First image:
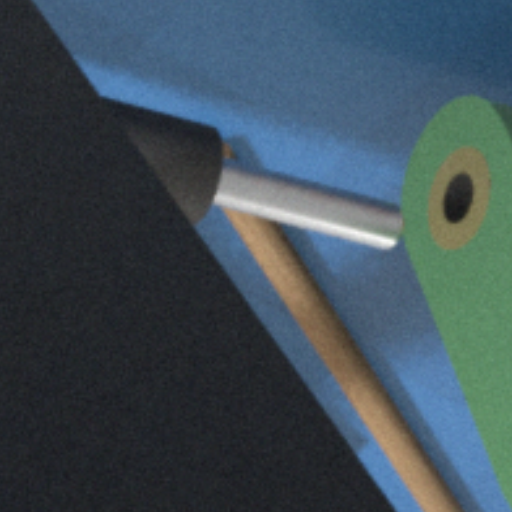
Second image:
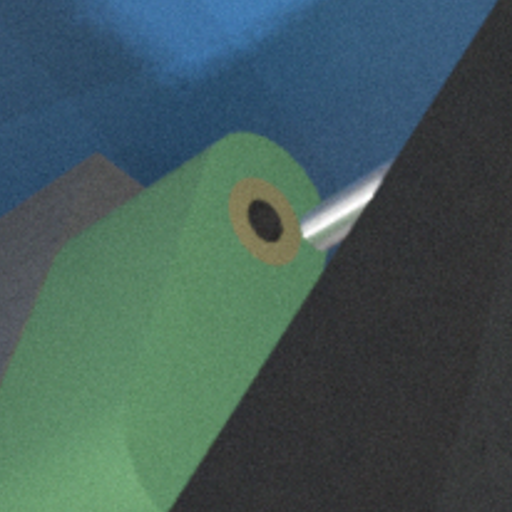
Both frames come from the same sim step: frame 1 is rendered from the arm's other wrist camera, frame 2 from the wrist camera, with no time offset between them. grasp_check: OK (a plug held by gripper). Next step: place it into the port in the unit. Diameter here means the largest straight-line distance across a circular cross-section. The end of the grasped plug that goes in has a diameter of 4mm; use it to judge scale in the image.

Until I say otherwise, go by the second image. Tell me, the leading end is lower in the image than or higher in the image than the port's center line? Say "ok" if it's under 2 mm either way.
lower

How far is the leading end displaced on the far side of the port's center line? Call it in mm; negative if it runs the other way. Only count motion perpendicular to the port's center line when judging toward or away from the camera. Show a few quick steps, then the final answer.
The second image: leading end at (312, 233), port at (265, 221)
The first image: leading end at (395, 227), port at (458, 198)
Let g be the gap along the axis, d the offset away from the second image's camera, and s the offset downward in the second image
s ≈ 3.4 mm
In the second image it looks 3.0 mm out along the axis: 0.79 g + 0.61 d - 0.01 s = 3.0
In the first image it looks 3.8 mm across the axis (down is positive): -0.91 d - 0.41 s = 3.8
Solving: g = 8.2 mm, d = -5.7 mm
So: -5.7
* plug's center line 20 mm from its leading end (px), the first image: (177, 169)
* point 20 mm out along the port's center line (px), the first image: (253, 141)
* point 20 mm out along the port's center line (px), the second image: (415, 126)
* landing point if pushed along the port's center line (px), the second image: (250, 271)
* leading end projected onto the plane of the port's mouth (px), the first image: (481, 251)
